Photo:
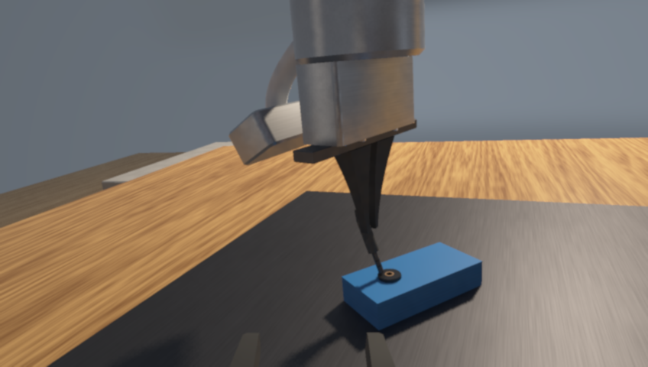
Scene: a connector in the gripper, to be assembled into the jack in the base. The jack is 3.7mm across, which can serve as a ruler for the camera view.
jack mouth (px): [389, 273]
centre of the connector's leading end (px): [381, 272]
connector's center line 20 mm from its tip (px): [370, 242]
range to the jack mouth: 26.3 cm
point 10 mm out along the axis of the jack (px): [388, 258]
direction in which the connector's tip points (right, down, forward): [0.35, 0.94, 0.04]

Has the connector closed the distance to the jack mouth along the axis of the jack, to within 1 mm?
yes
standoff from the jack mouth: 0.6 mm
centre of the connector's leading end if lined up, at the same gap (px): [389, 272]
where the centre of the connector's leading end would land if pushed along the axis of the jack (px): [381, 273]

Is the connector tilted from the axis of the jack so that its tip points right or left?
right

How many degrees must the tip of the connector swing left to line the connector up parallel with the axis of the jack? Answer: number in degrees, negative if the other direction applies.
17

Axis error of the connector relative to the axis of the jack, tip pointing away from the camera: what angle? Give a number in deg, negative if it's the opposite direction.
-11
